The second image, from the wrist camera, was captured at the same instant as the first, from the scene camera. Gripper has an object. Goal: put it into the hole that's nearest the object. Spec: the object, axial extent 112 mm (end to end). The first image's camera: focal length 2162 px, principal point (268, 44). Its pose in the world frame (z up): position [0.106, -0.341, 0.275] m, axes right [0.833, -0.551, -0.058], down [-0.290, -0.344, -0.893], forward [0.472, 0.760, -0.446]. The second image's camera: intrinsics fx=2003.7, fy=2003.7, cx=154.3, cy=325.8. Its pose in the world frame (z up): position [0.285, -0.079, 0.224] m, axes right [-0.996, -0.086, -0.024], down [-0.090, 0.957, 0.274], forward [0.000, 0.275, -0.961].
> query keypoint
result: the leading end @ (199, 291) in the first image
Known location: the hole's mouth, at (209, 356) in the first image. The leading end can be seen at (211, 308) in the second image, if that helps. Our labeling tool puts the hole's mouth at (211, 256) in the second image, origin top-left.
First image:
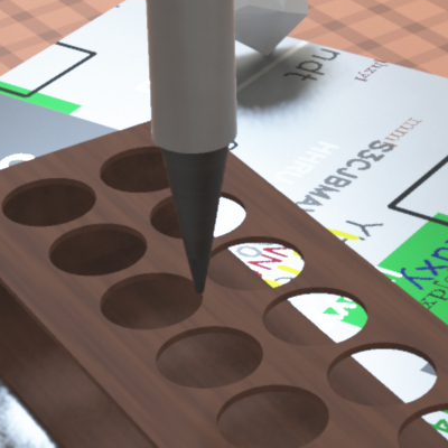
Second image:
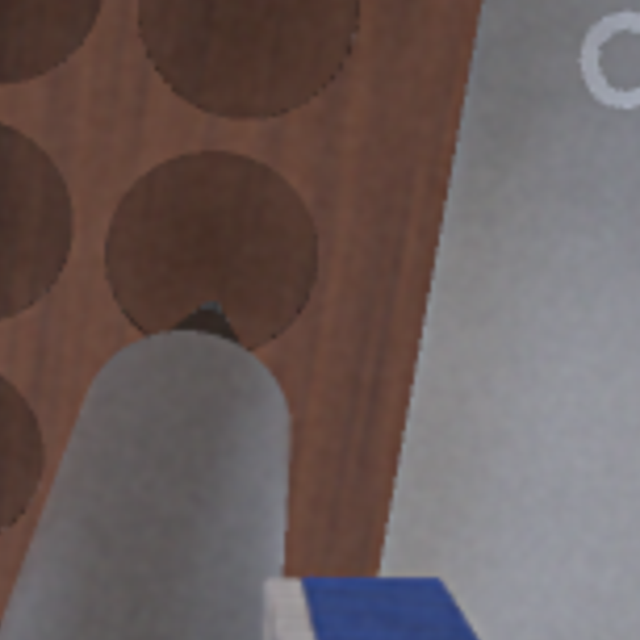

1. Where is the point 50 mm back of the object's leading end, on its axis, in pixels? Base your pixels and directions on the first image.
(191, 57)
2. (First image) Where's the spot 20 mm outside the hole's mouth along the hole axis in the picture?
(202, 270)
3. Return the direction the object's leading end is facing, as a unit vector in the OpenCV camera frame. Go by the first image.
[0.02, 0.91, 0.40]
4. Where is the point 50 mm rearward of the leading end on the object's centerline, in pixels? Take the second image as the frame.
(168, 509)
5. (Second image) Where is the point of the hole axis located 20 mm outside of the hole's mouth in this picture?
(212, 309)
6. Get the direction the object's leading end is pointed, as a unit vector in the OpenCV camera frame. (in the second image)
[0.09, -0.28, 0.96]
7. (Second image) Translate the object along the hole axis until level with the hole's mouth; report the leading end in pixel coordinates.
(211, 270)
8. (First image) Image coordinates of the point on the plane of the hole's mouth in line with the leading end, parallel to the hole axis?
(205, 353)
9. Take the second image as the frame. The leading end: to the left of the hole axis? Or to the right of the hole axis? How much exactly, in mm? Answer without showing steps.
0.0 mm
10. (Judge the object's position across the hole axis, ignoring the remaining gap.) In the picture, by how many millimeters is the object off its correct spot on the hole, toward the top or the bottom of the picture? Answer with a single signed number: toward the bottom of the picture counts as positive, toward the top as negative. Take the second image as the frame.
+1.4 mm
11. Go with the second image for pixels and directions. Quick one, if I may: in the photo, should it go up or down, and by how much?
Up, 1.4 mm
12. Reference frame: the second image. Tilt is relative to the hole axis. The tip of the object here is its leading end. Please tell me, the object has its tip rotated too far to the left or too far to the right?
Too far to the right.
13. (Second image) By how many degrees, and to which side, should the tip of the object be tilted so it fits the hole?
4° to the left
